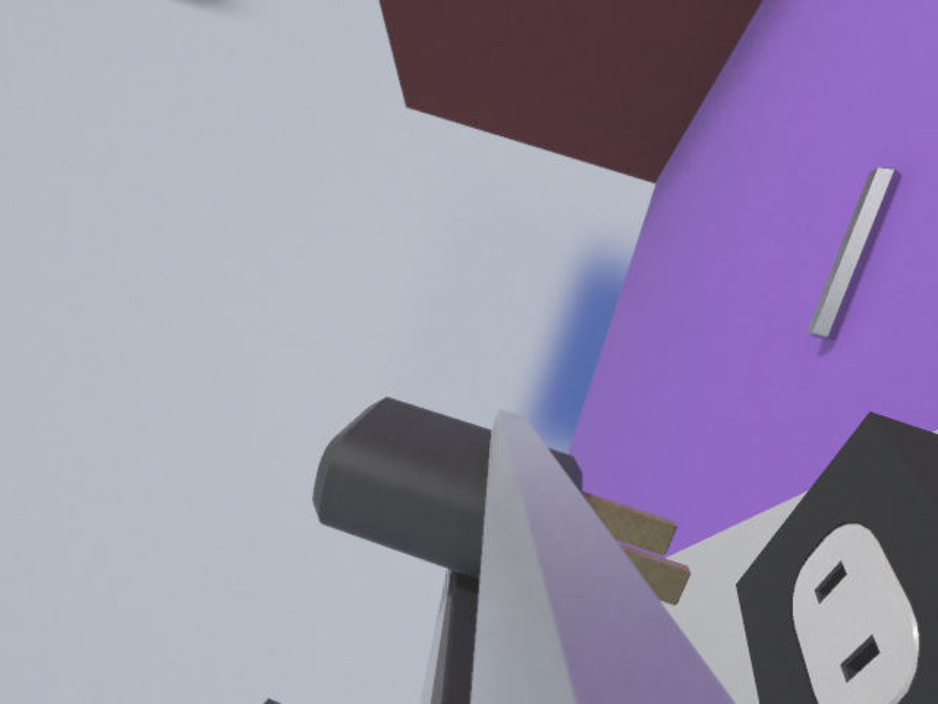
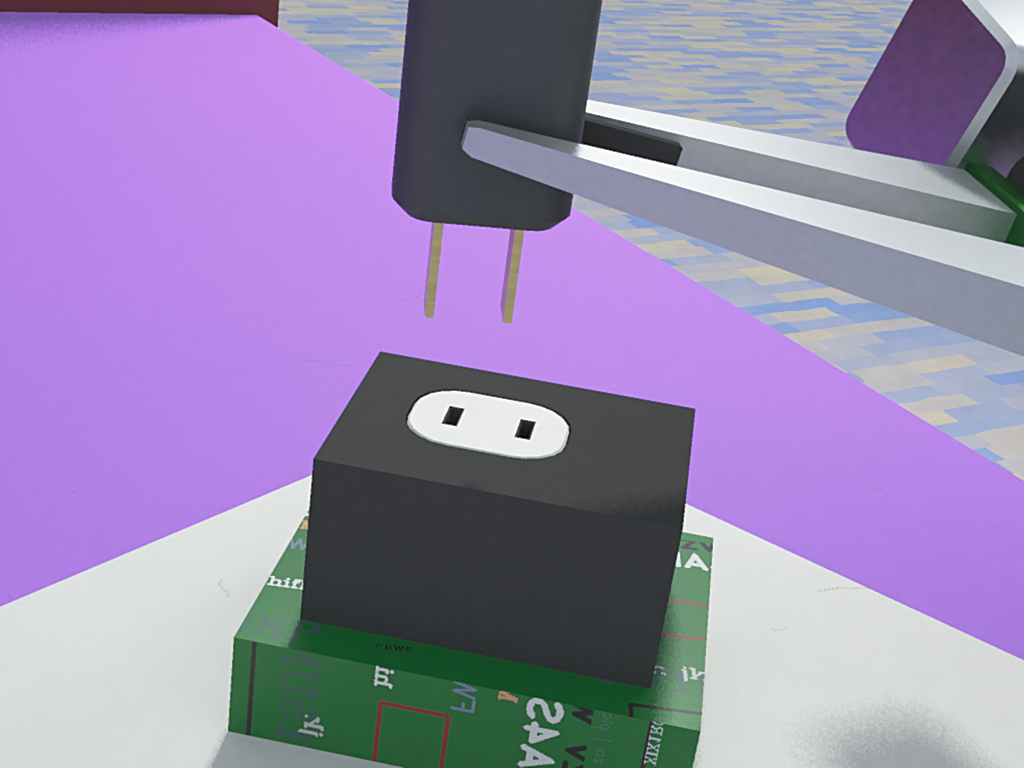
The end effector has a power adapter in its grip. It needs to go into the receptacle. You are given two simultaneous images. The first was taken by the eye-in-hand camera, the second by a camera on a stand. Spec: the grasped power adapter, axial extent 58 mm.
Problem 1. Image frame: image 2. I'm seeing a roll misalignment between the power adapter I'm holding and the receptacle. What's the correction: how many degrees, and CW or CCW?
13.6° CW

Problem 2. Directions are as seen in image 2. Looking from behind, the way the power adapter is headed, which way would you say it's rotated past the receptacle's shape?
Counterclockwise.

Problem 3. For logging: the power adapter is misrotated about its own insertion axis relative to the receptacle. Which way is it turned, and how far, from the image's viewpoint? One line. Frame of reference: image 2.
counterclockwise 13.6 degrees

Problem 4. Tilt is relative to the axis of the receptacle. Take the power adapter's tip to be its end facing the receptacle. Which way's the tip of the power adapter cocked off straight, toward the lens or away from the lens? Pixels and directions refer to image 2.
Away

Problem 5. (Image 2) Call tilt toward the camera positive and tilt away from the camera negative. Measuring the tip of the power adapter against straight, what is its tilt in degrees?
-2.7°

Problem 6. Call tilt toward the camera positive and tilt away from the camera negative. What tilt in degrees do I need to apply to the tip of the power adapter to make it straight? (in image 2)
+2.7°

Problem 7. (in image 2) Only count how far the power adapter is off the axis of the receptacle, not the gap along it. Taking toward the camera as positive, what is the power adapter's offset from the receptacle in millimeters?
5.3 mm

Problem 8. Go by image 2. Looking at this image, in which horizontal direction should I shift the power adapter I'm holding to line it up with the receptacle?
To the right.
